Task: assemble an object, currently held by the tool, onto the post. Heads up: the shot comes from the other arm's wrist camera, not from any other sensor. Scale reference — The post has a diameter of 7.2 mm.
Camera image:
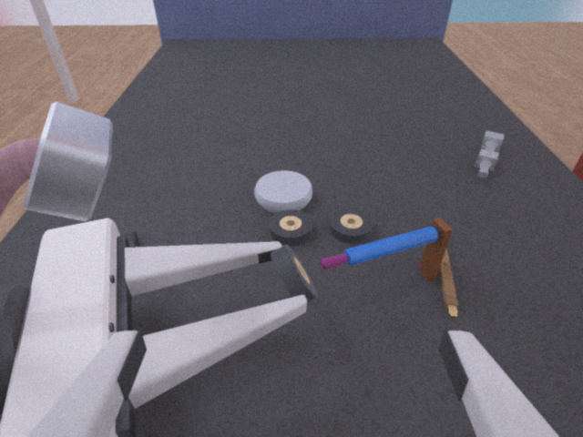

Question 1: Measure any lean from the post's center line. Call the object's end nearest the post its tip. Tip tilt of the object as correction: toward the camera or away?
As correction, the tip should be tilted 23° away from the camera.

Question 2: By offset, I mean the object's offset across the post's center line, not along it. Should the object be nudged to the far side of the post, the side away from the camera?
Yes

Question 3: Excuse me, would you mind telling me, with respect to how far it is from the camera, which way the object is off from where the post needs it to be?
Too near the camera

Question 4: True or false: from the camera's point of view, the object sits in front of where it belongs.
True

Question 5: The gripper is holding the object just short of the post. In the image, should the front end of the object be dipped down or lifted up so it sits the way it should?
down

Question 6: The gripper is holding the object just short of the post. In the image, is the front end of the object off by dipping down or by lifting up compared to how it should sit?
up
